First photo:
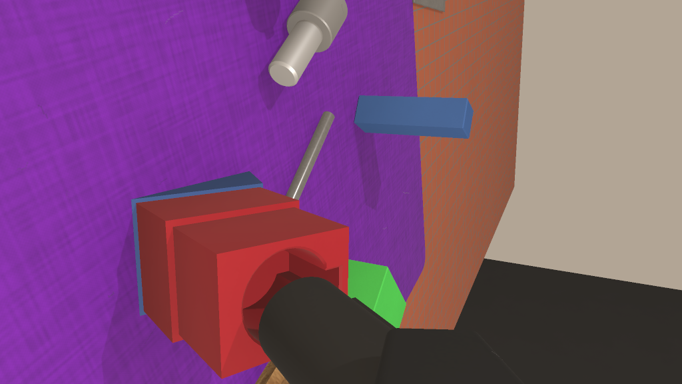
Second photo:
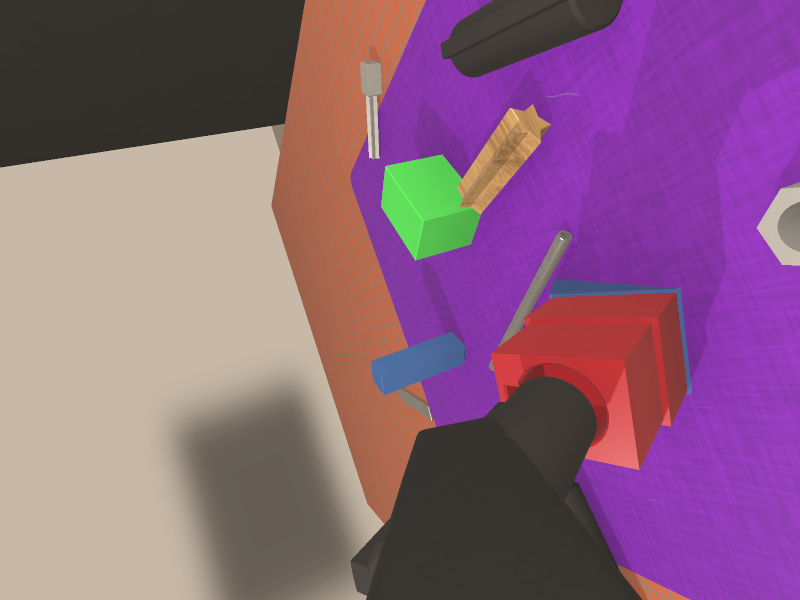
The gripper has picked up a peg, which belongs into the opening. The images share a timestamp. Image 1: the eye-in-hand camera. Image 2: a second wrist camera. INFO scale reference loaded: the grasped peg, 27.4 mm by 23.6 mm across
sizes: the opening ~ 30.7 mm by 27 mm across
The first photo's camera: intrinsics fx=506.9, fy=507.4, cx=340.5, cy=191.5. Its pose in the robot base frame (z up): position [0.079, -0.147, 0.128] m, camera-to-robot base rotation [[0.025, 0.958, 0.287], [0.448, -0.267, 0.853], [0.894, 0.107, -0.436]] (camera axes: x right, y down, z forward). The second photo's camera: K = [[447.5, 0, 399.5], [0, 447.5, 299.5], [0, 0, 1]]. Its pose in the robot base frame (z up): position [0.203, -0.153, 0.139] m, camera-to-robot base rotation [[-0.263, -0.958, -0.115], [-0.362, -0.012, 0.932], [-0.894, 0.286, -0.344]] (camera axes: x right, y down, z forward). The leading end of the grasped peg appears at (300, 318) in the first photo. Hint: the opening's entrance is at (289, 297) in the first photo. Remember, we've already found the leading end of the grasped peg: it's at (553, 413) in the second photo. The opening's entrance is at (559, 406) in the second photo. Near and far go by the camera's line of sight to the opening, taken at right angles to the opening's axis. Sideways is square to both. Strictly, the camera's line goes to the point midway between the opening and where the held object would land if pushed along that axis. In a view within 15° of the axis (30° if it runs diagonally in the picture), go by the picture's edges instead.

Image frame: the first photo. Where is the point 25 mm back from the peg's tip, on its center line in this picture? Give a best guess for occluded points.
(353, 371)

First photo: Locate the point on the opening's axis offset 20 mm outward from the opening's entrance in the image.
(335, 326)

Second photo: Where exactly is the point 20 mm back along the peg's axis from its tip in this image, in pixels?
(529, 449)

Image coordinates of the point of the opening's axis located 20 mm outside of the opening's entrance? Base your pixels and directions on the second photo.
(529, 441)

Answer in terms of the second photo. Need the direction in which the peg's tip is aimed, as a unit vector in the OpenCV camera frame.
[0.57, -0.24, 0.79]

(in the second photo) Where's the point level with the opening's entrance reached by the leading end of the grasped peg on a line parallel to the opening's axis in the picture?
(564, 400)

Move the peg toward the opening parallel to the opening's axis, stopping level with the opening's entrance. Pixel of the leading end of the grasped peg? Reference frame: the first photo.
(283, 307)

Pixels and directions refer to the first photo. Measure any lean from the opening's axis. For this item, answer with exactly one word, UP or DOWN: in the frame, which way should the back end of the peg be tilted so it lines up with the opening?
UP

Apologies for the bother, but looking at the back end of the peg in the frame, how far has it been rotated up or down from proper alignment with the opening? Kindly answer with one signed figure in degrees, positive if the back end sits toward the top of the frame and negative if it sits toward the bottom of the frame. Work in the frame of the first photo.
-7°

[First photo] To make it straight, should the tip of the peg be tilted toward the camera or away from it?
The tip should be tilted 3° toward the camera.

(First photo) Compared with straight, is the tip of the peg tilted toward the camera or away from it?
The tip is tilted 3° away from the camera.

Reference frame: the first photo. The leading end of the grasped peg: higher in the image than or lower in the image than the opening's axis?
Lower

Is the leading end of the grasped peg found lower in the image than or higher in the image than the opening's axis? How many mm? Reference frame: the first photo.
Lower, 3.0 mm

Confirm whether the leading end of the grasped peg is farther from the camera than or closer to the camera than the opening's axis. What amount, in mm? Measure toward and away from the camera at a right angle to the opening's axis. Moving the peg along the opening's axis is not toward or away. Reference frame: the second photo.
Closer, 3.0 mm

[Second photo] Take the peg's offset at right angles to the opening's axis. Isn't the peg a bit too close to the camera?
Yes
